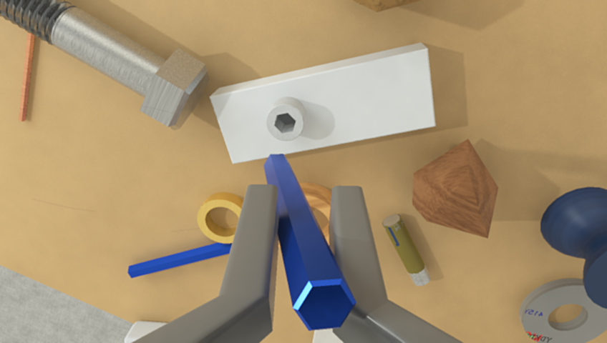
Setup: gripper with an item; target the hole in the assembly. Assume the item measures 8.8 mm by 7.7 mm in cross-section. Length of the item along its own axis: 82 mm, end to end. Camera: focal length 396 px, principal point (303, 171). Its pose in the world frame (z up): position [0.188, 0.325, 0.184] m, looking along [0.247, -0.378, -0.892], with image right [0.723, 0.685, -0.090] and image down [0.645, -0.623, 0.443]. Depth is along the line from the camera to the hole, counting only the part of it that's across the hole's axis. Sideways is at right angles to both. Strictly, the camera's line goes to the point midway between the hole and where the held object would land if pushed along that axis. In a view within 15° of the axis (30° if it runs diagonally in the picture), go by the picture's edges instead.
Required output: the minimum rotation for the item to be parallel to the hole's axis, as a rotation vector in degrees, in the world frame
[18, -2, 0]
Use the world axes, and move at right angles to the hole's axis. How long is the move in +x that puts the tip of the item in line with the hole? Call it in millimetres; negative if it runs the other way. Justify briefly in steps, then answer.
Move right ≈ -2.6 mm, along [0.92, 0.39, 0.00]
Move away from the camera ≈ -0.5 mm, along [0.39, -0.92, 0.00]
x: -2.6 × 0.92 + -0.5 × 0.39 = -2.6 mm
So: -2.6
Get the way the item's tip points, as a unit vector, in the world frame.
[-0.03, -0.31, -0.95]
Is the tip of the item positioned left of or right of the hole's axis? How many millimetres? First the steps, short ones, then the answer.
Tip at (276, 164), hole at (284, 123)
Gap along the axis ≈ 37.6 mm
Pushed straight in, it lands at (290, 126)
Its miss has a component of 6.1 px right
Scale that way ≈ 2.4 px/mm
Offset = 6.1 / 2.4 = 2.5 mm
So: 2.5 mm right
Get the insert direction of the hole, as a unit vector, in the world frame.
[0.00, 0.00, -1.00]
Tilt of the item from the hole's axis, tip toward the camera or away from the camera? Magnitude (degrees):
16° away
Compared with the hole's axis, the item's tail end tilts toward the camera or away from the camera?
toward
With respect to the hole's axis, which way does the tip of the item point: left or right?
left
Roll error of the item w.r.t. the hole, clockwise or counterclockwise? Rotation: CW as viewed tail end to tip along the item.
clockwise
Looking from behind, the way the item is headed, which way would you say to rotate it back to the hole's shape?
Counterclockwise.
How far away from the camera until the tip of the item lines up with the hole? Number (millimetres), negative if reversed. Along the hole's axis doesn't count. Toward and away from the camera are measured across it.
-0.5
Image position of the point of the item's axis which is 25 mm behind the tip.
(284, 186)
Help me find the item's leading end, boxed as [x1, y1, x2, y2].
[265, 154, 287, 174]
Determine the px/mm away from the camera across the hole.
2.2
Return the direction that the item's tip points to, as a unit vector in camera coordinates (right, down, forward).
[-0.15, -0.25, 0.96]
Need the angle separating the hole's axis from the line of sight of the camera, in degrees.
21
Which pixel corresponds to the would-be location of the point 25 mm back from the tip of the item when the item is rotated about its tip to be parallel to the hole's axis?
(263, 203)
